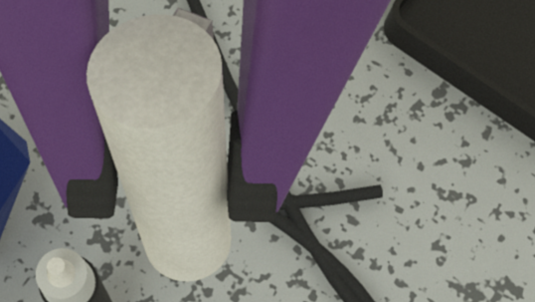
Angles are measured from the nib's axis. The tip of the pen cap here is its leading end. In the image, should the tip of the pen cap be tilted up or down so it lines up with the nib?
up
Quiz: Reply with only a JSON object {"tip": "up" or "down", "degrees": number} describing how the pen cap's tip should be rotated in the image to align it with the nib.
{"tip": "up", "degrees": 7}
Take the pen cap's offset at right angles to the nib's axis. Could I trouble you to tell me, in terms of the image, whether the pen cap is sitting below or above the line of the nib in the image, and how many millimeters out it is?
Below, 0.7 mm
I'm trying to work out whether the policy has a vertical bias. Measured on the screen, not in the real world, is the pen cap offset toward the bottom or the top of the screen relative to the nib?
Bottom
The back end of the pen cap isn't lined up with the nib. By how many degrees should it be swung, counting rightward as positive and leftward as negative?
+5°
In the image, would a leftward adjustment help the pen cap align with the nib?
Yes
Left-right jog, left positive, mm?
30.0 mm
